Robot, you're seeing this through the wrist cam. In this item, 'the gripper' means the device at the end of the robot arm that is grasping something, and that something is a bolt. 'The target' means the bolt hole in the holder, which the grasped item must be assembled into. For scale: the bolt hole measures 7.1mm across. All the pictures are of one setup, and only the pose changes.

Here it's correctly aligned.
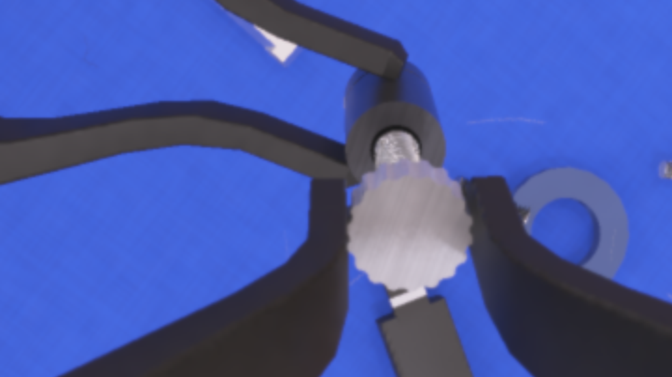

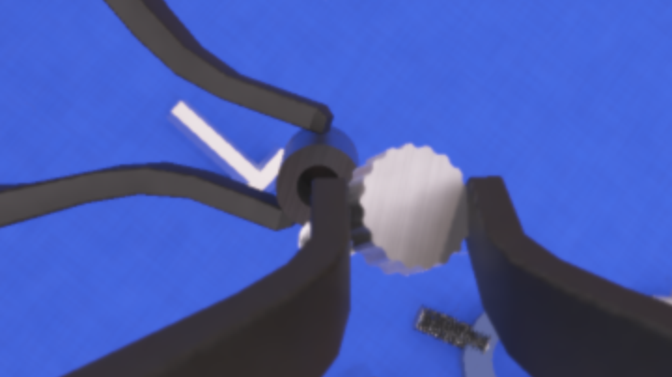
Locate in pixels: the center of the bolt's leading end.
(317, 241)
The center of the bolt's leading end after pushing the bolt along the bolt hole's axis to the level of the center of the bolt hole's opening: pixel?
(320, 199)
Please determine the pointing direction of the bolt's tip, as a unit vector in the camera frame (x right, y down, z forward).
[-0.44, 0.18, 0.88]

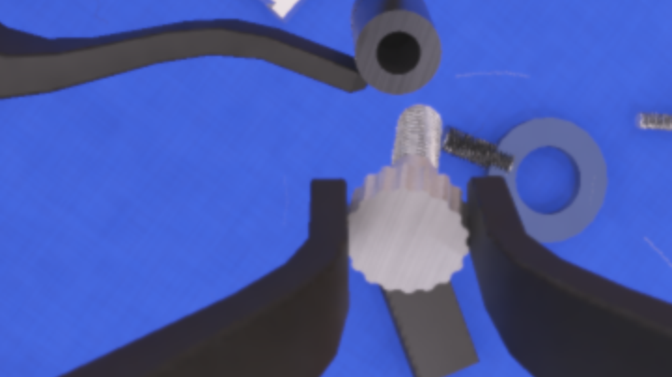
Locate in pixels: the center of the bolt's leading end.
(419, 123)
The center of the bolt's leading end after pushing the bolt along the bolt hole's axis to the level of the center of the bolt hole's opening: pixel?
(403, 64)
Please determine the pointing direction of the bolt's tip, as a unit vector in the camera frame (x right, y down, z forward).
[0.10, -0.52, 0.85]

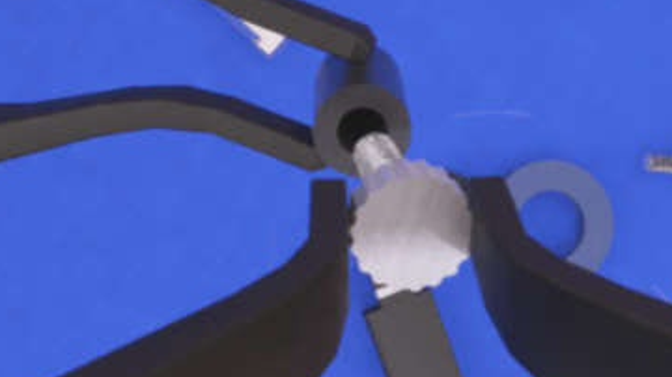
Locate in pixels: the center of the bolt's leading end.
(374, 153)
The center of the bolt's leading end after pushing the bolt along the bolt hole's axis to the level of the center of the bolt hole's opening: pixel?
(373, 143)
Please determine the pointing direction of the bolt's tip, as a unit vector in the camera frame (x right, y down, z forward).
[-0.15, -0.35, 0.93]

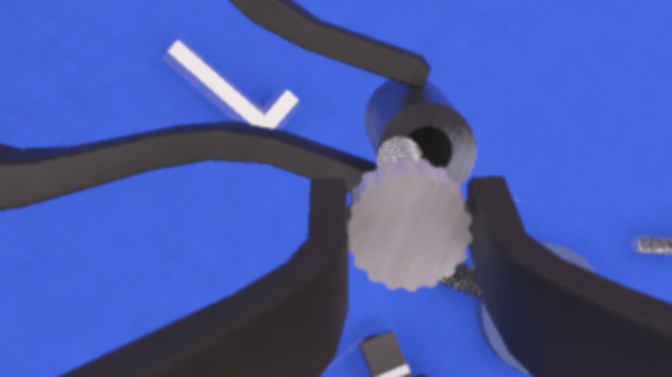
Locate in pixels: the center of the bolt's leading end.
(398, 156)
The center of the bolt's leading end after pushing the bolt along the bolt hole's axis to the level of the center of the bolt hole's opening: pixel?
(397, 153)
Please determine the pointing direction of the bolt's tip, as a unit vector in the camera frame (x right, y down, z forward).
[-0.01, -0.33, 0.94]

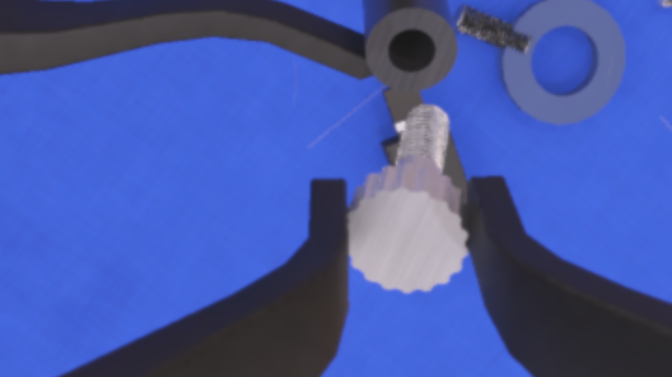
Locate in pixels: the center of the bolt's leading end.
(427, 122)
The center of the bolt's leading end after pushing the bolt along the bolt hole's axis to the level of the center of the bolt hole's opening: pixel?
(417, 57)
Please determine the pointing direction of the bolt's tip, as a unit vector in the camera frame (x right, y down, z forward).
[0.14, -0.53, 0.84]

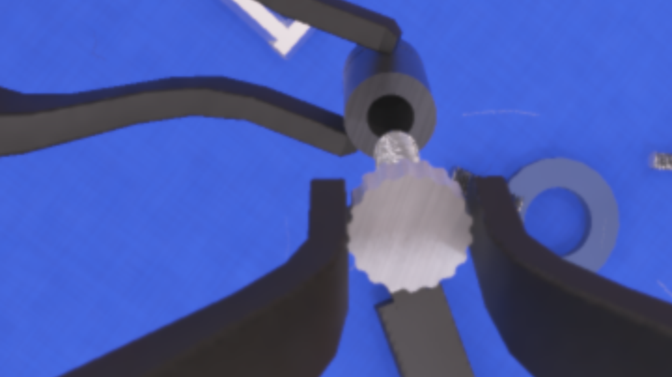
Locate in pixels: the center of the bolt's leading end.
(395, 151)
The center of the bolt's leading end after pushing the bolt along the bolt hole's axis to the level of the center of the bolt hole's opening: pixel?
(390, 119)
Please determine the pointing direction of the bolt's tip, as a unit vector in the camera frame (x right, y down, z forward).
[-0.03, -0.36, 0.93]

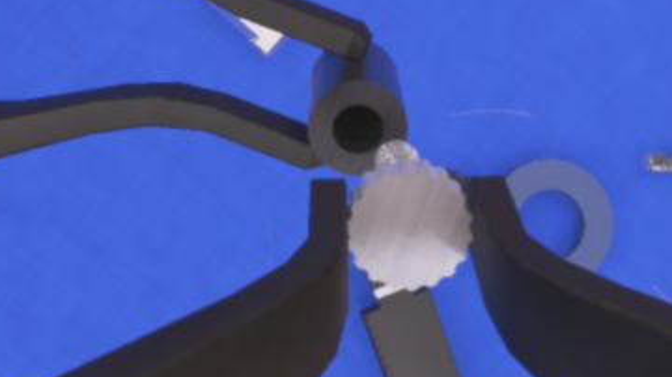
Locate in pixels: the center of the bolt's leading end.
(395, 160)
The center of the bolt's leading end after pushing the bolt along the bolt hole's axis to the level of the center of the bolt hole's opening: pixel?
(395, 155)
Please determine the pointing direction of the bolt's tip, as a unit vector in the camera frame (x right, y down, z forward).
[-0.03, -0.31, 0.95]
